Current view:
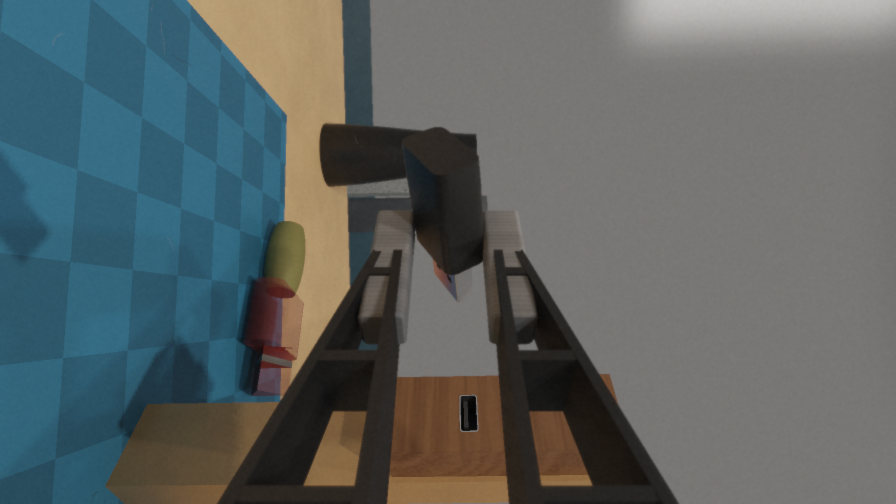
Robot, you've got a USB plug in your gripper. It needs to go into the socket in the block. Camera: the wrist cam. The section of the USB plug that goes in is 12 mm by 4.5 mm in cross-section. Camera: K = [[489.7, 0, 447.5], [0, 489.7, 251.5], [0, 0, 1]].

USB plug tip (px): (453, 284)
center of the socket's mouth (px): (468, 412)
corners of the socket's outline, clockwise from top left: (460, 395), (475, 395), (477, 430), (461, 430)
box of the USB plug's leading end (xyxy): [434, 266, 474, 303]
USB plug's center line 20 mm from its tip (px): (447, 222)
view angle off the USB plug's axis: 43°
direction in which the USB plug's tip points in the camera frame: [0.08, 0.73, 0.68]
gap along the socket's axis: 6.1 cm
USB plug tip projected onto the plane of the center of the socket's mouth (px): (457, 415)
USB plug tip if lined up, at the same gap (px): (469, 281)
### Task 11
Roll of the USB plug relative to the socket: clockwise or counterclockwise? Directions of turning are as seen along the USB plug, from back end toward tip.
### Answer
counterclockwise
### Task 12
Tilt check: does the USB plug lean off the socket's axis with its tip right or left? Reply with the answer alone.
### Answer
right
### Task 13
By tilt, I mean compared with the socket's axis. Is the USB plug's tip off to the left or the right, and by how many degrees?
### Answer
The right, 3°
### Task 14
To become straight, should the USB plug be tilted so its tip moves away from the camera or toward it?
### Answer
It should be tilted so its tip moves toward the camera.
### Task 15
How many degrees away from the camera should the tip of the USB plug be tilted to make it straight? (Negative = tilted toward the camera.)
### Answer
-2°
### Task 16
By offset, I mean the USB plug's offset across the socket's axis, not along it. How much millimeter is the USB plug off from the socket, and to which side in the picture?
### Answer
4 mm to the left
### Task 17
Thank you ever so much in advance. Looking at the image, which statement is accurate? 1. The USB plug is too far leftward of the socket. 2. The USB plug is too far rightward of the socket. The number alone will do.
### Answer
1
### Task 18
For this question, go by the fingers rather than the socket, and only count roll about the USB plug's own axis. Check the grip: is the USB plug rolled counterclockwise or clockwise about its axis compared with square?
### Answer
counterclockwise
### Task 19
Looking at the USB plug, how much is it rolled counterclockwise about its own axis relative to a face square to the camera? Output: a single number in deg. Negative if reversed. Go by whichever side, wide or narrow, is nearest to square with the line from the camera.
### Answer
26
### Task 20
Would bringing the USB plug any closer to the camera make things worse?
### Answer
Yes
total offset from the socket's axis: 0.4 cm
